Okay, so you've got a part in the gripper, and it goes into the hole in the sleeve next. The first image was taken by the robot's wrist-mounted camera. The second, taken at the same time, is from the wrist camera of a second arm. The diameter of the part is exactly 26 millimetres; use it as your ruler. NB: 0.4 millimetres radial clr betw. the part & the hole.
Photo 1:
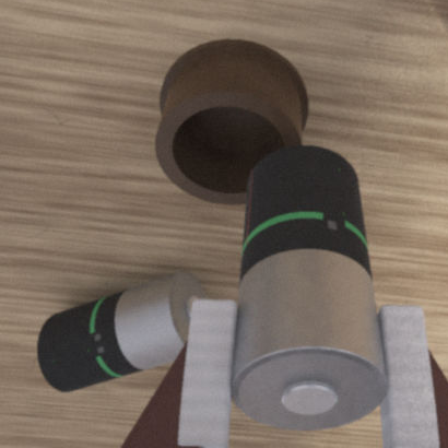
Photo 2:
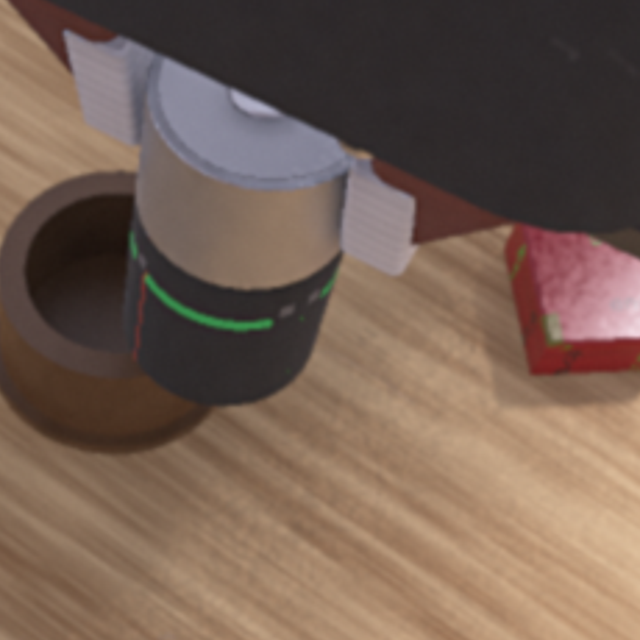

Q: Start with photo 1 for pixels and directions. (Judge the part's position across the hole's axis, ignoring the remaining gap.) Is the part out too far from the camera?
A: Yes

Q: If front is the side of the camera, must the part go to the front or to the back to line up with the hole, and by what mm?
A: To the front, 3.8 mm.

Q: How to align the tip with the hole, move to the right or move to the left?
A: left
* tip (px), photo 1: [303, 187]
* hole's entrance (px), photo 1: [229, 152]
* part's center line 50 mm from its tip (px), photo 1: [309, 393]
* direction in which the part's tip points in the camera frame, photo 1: [-0.02, -0.60, 0.80]
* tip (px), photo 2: [219, 322]
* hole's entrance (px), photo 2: [118, 270]
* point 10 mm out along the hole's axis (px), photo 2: [121, 232]
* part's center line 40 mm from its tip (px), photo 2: [256, 144]
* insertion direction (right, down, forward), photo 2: [0.03, 0.44, 0.90]
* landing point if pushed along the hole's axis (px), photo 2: [214, 348]
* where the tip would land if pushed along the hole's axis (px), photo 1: [302, 167]
